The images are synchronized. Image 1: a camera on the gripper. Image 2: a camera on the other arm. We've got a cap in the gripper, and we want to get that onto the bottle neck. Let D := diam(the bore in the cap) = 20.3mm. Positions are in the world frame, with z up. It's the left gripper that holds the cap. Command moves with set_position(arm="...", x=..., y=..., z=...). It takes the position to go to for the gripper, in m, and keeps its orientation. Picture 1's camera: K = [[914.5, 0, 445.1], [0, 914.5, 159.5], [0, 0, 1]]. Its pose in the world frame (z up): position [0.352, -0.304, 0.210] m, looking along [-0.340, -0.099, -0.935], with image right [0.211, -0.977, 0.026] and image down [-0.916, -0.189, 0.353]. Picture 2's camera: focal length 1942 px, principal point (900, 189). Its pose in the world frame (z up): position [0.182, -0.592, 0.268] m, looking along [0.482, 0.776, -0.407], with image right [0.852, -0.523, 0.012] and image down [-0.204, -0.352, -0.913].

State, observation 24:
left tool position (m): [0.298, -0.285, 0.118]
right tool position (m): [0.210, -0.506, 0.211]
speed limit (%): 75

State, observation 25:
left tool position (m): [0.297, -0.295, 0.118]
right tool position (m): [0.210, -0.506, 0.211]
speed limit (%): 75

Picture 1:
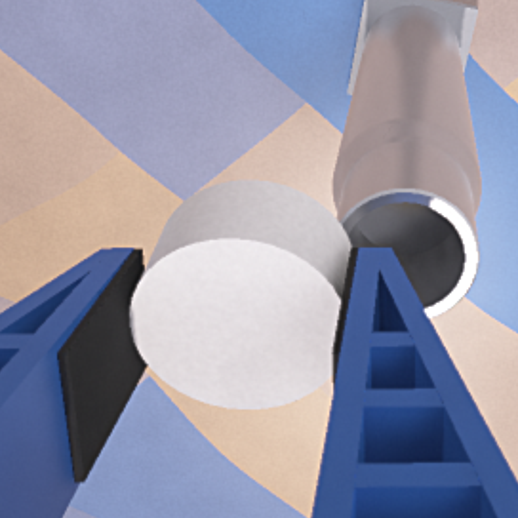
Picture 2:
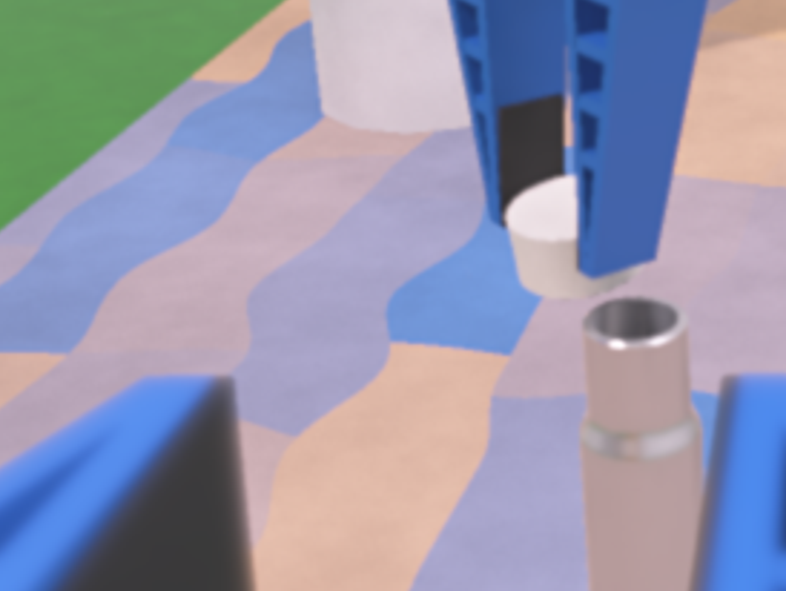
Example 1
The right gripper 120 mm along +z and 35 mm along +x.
set_position(arm="right", x=0.245, y=-0.506, z=0.331)
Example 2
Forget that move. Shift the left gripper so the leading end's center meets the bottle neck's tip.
set_position(arm="left", x=0.299, y=-0.312, z=0.114)
